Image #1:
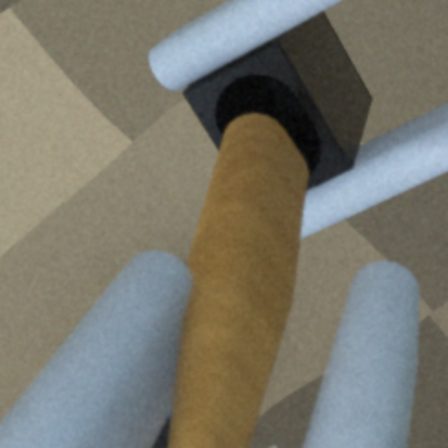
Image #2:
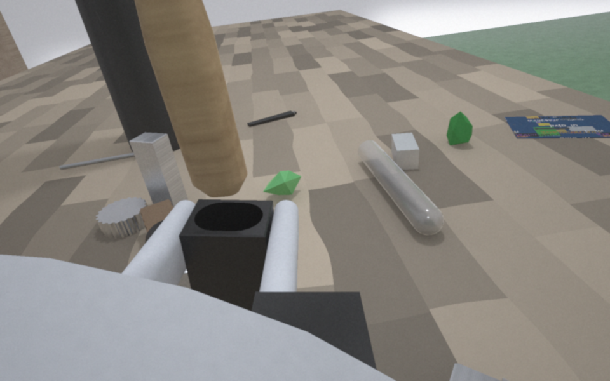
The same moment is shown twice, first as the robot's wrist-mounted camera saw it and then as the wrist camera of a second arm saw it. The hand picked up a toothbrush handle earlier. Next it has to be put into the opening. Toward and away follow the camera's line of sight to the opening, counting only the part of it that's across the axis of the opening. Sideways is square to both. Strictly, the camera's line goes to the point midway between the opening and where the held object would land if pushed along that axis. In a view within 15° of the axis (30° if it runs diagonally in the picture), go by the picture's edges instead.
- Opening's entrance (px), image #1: [268, 132]
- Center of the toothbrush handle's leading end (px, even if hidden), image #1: [268, 145]
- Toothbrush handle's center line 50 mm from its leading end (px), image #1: [227, 350]
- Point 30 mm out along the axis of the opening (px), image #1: [228, 208]
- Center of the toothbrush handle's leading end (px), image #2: [223, 191]
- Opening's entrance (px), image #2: [228, 215]
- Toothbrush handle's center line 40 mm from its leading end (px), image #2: [174, 21]
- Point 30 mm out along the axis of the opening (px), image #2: [214, 108]
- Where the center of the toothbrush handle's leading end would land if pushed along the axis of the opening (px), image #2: [227, 219]
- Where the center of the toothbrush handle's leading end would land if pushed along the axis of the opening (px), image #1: [278, 126]
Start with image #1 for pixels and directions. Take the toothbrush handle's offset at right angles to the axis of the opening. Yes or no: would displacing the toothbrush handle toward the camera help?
No
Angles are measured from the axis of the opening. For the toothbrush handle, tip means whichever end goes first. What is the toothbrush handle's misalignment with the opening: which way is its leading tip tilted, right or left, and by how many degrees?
Left, 6 degrees
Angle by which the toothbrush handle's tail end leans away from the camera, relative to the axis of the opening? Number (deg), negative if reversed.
3
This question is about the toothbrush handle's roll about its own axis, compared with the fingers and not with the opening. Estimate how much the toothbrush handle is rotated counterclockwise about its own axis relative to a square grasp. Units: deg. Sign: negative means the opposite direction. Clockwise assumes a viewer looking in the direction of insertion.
29
